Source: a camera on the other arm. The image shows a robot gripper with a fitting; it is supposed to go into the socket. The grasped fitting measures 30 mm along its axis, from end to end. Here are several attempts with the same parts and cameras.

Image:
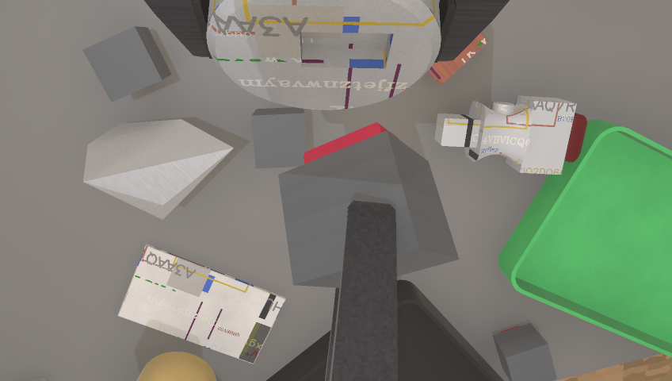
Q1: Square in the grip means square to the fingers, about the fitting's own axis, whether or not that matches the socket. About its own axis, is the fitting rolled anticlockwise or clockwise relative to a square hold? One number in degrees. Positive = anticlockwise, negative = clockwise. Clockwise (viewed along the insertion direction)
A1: 31
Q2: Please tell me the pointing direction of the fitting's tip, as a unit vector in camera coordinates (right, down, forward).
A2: [-0.19, -0.93, 0.31]

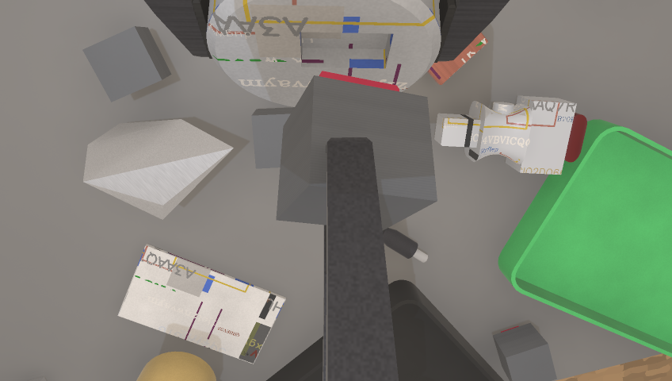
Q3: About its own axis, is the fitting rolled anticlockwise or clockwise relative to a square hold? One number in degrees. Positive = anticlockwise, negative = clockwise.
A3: -18
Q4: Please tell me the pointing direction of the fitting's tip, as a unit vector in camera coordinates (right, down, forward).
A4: [0.01, -0.95, 0.31]

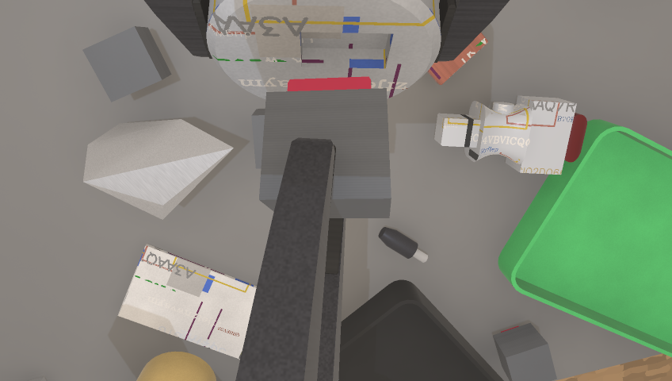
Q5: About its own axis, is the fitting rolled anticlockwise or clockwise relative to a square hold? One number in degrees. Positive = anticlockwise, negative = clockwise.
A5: 0
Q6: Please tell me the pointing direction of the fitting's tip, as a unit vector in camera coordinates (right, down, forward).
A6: [0.01, -0.98, 0.19]

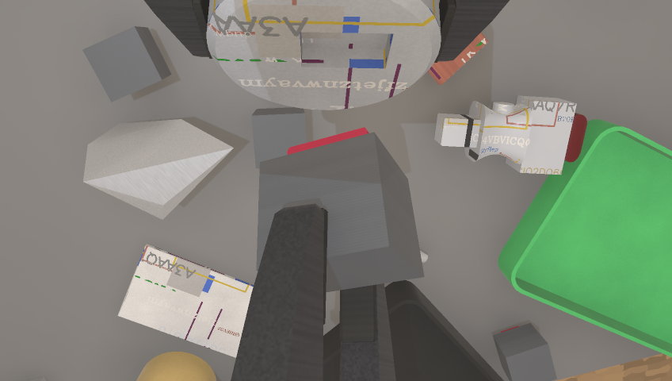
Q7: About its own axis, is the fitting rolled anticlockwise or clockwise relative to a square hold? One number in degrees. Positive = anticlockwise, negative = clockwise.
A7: 0
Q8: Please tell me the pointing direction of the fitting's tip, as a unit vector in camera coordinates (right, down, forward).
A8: [-0.06, -0.92, 0.39]

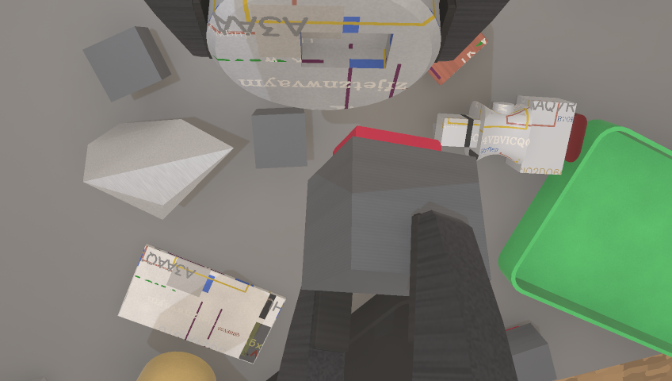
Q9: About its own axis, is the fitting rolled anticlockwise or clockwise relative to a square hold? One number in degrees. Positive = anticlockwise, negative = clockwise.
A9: 12
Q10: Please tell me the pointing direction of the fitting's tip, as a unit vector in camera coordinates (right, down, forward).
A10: [0.01, -0.95, 0.31]

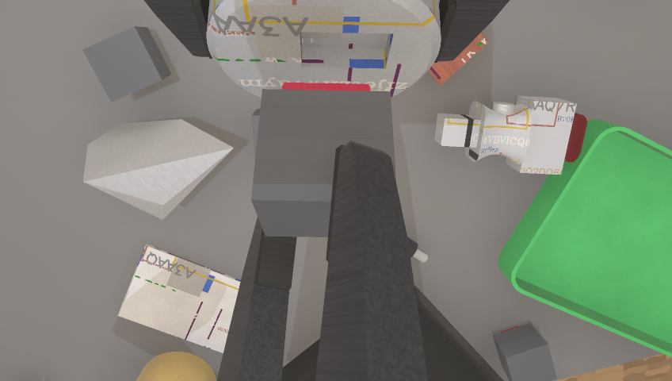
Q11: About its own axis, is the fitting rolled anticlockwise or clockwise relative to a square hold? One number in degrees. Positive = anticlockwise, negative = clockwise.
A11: 27
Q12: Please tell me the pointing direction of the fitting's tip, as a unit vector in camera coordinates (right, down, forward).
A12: [0.02, -0.95, 0.33]

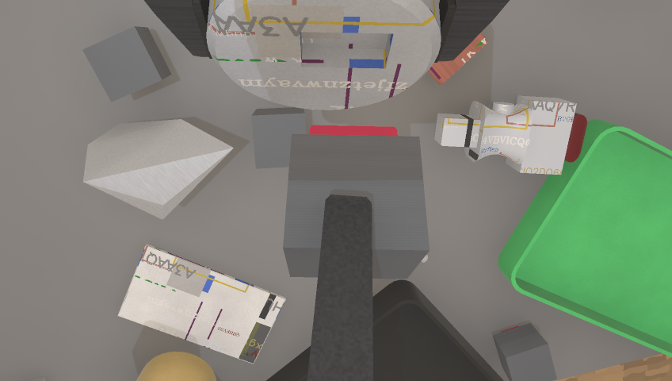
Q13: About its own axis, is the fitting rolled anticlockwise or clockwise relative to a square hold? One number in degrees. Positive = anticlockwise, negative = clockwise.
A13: 0
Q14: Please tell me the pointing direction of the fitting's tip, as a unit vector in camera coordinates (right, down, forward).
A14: [0.02, -0.94, 0.35]

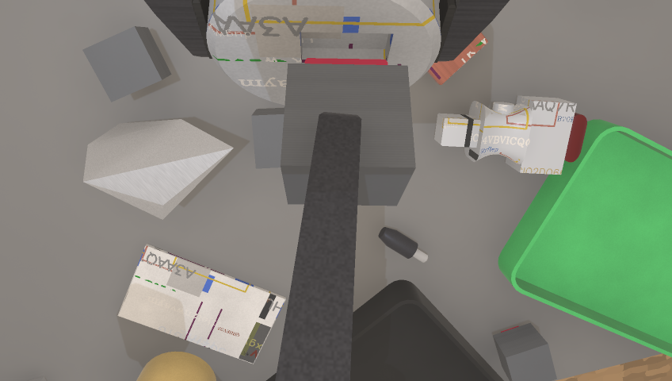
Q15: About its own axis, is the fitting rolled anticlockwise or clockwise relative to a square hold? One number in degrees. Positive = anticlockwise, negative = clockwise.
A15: 0
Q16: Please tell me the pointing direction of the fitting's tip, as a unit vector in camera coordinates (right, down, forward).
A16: [0.01, -0.95, 0.31]
